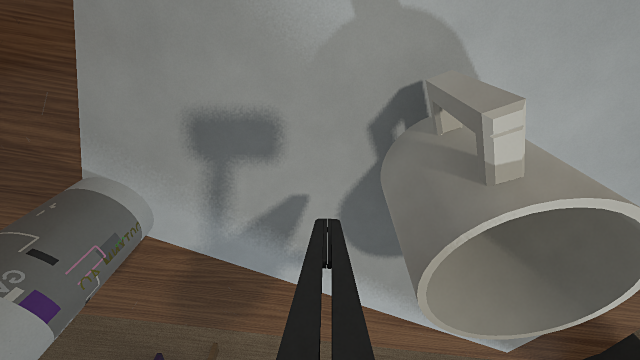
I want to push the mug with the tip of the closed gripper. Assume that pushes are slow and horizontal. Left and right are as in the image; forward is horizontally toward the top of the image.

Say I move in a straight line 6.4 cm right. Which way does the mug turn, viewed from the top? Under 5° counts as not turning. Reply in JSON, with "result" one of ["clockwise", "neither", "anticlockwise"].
{"result": "neither"}

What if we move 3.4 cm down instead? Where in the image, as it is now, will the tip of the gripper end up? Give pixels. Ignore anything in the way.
(328, 183)

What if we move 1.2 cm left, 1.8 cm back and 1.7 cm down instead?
(306, 225)

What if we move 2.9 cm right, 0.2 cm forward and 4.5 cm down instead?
(373, 173)

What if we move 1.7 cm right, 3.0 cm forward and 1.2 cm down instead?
(366, 156)

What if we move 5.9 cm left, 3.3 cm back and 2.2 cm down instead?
(234, 236)

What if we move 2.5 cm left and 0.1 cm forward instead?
(276, 218)
